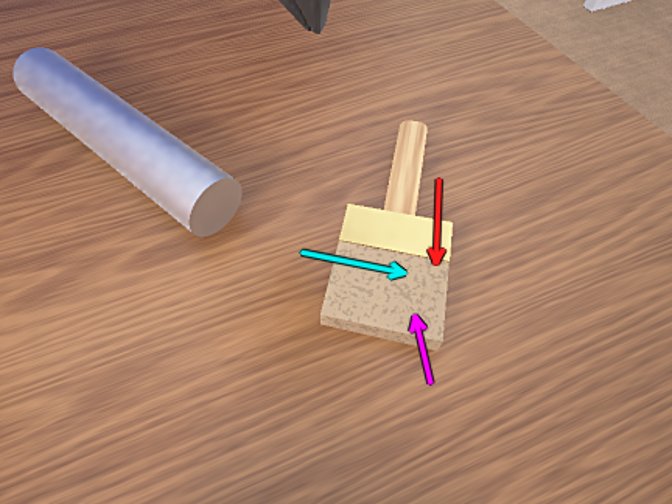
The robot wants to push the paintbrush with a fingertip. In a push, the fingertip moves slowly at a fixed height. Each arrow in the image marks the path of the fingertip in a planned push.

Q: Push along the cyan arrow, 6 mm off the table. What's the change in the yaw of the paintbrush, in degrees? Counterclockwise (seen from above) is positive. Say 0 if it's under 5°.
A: 25
